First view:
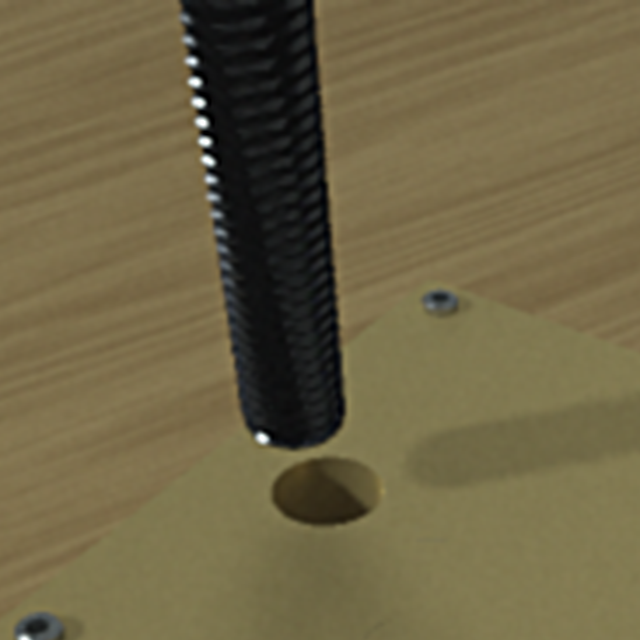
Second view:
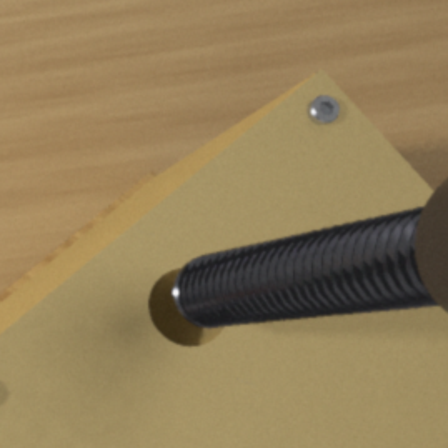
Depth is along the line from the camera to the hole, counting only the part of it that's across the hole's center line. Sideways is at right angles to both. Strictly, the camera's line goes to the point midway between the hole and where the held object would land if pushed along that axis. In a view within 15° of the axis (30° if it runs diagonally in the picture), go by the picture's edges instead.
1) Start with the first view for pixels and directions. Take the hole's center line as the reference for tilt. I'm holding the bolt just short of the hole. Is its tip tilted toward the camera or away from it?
Away from the camera.
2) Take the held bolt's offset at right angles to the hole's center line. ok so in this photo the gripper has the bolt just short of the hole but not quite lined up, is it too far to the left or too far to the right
too far to the left
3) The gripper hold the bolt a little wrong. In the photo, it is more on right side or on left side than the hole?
Left side
